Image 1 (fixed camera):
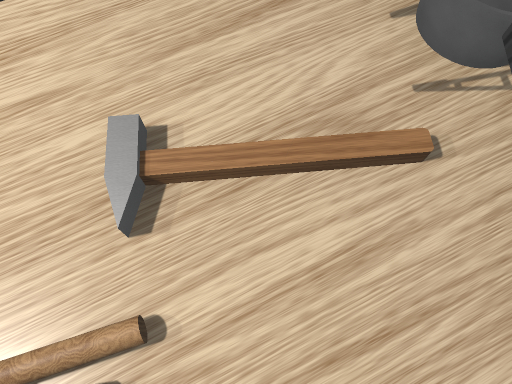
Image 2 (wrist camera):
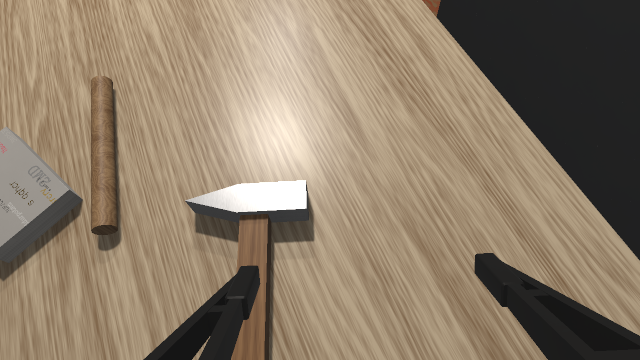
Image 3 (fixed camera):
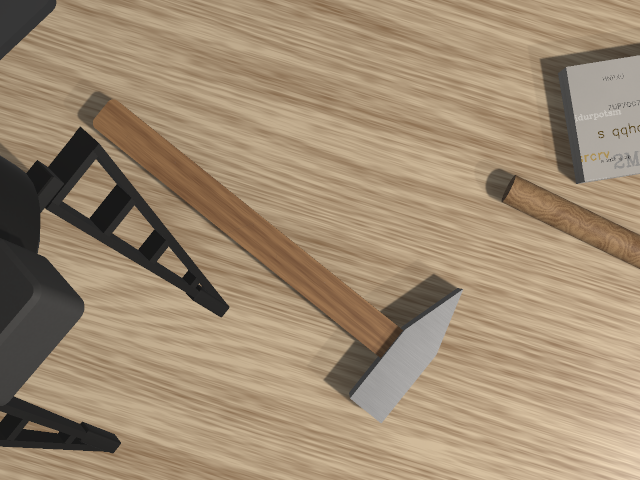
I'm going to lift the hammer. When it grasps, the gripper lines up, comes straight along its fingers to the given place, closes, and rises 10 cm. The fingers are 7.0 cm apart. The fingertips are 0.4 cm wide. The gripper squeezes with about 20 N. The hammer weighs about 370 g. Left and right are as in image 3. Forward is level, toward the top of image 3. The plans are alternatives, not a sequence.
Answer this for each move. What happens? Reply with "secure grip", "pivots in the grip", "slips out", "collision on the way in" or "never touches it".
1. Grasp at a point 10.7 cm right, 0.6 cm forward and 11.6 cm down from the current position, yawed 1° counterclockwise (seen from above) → never touches it
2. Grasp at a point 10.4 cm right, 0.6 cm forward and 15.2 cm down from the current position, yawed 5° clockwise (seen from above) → secure grip
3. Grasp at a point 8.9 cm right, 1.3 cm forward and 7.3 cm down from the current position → never touches it
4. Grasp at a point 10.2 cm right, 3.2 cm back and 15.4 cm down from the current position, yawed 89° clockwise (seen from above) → secure grip
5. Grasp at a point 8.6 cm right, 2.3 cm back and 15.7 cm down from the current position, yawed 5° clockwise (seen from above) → collision on the way in
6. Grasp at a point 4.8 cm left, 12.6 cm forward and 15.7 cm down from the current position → pivots in the grip
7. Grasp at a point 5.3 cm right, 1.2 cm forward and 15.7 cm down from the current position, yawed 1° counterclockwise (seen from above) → collision on the way in
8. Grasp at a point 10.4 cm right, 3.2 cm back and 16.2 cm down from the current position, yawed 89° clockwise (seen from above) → secure grip
